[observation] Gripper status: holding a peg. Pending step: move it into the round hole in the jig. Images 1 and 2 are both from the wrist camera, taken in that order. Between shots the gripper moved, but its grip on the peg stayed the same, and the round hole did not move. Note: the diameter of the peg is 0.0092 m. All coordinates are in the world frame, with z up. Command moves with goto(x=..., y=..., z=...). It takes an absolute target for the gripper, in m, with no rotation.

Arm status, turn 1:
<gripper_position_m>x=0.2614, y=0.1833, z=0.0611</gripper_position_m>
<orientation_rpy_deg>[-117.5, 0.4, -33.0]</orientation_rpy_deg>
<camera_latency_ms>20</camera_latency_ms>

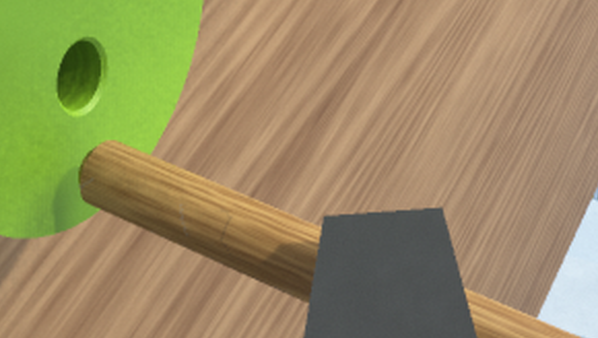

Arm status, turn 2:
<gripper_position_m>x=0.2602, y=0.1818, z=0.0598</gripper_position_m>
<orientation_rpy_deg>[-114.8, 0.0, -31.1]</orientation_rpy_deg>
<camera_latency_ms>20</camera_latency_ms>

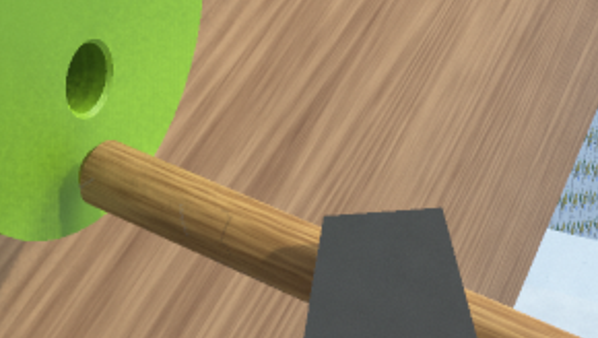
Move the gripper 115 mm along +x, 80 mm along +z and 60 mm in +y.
goto(x=0.3752, y=0.2418, z=0.1398)

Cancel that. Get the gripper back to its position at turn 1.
goto(x=0.2614, y=0.1833, z=0.0611)
